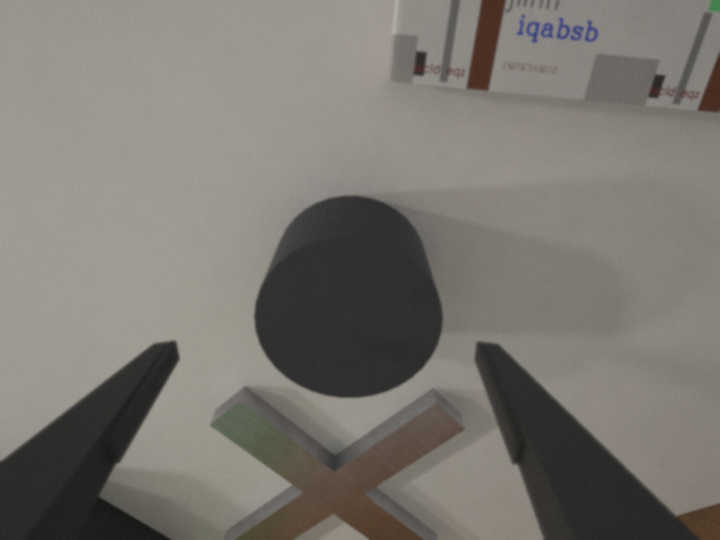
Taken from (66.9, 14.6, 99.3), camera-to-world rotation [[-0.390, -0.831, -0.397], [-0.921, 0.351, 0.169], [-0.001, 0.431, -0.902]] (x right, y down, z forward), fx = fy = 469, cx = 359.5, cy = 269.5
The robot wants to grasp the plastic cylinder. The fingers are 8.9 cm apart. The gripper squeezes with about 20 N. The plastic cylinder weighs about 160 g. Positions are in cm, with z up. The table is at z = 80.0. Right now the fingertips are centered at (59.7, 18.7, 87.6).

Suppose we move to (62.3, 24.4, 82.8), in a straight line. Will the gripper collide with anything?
Yes.
